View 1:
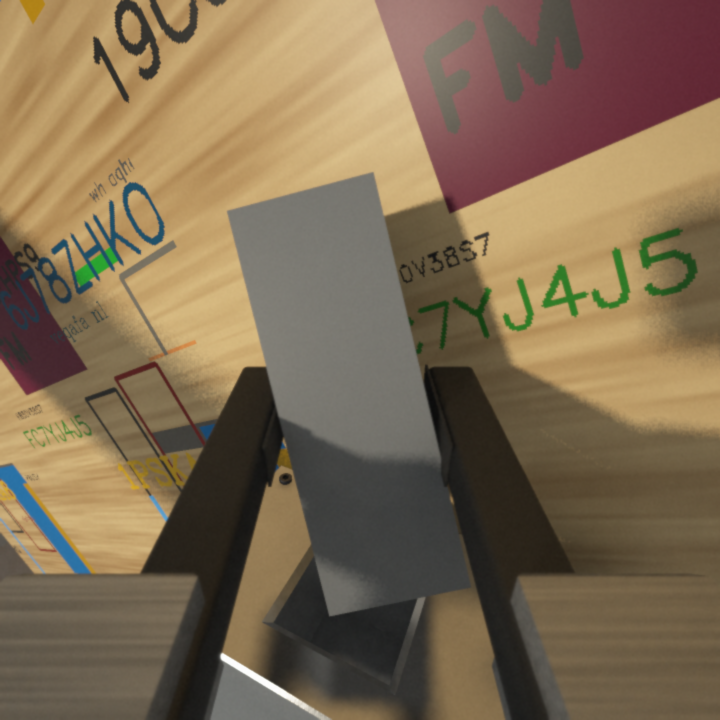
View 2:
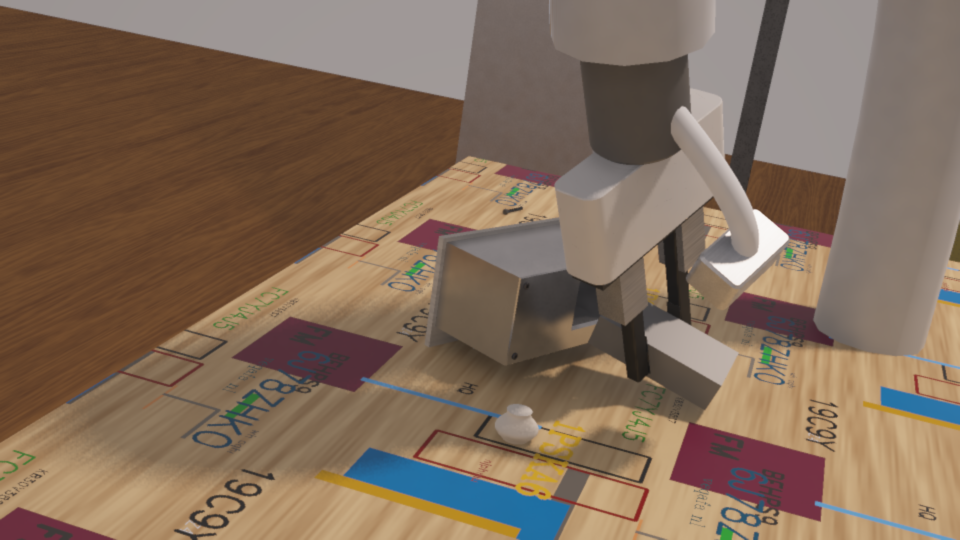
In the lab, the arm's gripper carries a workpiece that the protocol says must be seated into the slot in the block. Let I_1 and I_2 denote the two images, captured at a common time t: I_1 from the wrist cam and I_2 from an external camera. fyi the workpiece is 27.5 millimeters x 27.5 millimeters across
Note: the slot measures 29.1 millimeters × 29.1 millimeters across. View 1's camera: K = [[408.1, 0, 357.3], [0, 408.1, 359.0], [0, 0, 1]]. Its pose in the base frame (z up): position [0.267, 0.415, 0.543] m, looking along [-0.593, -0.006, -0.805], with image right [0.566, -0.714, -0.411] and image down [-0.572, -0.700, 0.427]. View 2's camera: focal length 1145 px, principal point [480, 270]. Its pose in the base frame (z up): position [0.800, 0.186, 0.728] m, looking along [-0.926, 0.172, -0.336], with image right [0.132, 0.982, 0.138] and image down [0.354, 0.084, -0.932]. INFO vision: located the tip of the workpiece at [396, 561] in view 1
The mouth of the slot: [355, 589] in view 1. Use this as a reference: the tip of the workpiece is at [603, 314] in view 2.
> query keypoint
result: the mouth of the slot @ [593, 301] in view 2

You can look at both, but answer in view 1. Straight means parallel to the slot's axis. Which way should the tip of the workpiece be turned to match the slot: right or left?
Left
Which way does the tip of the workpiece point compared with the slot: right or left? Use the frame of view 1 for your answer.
Right
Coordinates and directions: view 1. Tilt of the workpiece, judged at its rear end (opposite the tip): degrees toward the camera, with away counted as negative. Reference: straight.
-24°
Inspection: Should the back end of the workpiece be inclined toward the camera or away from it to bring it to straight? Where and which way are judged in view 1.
The back end should be inclined 24° toward the camera.
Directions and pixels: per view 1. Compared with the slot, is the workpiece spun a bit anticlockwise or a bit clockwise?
anticlockwise
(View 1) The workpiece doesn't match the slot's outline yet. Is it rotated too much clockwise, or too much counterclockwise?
It's rotated too much counterclockwise.
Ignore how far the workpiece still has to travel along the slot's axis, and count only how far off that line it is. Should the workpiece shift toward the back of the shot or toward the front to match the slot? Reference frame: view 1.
Toward the back
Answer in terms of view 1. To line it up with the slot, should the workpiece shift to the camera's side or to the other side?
the other side
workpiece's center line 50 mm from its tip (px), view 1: [343, 344]
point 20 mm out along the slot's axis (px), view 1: [359, 536]
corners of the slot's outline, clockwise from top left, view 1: [330, 524], [428, 564], [390, 681], [272, 618]
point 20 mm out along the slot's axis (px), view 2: [618, 313]
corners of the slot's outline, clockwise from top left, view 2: [581, 282], [613, 275], [604, 319], [573, 327]
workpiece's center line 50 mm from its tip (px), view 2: [678, 356]
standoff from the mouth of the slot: 16.1 mm
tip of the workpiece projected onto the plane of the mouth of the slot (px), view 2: [583, 304]
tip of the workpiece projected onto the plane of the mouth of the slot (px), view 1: [390, 603]
